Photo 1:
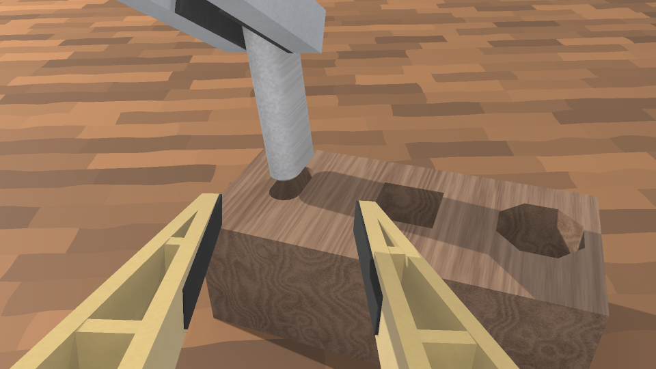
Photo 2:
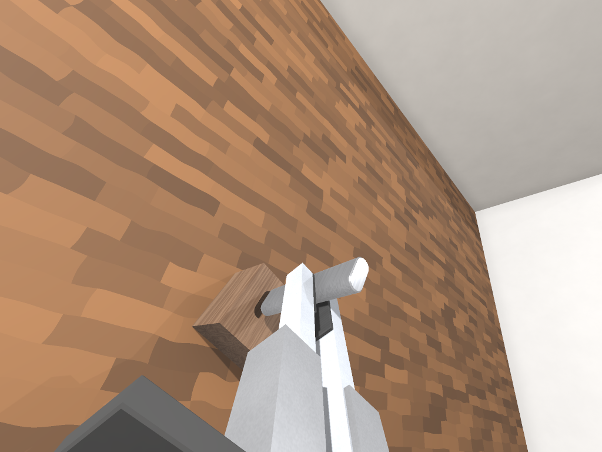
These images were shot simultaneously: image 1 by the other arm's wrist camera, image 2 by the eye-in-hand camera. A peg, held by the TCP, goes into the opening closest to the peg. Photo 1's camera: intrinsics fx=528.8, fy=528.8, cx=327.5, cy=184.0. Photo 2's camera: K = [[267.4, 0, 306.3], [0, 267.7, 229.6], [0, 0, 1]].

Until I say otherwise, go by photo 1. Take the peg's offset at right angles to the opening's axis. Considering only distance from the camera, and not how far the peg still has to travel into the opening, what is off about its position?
It is too far from the camera
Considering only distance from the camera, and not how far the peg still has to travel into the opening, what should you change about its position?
Move it closer to the camera
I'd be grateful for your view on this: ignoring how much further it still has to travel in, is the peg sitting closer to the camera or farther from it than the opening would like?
farther
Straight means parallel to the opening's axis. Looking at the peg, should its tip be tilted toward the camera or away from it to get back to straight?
away
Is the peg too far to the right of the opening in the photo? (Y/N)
Y
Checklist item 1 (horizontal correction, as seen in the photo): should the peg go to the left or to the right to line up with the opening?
Left
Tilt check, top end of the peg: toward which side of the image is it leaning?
Left
